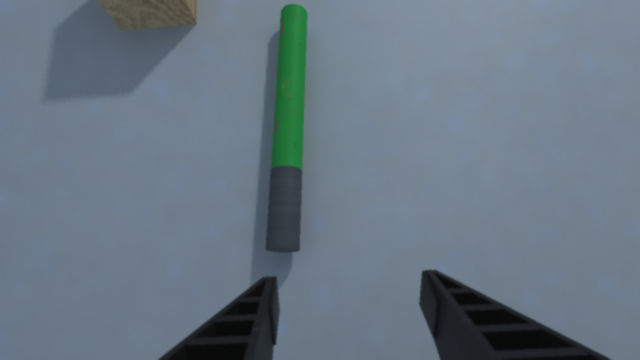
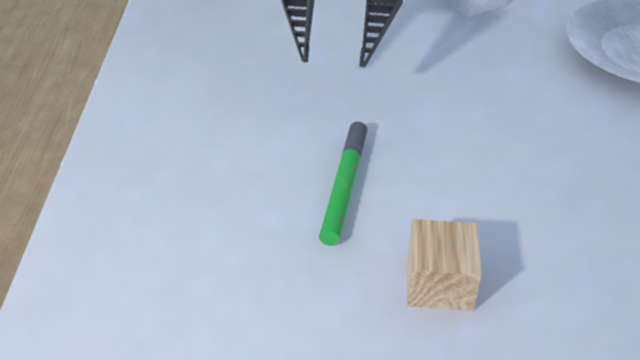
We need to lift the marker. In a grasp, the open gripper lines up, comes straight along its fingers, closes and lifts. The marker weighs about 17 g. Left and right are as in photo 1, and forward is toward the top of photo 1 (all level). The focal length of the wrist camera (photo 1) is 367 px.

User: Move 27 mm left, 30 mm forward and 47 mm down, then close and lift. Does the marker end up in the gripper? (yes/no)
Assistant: yes
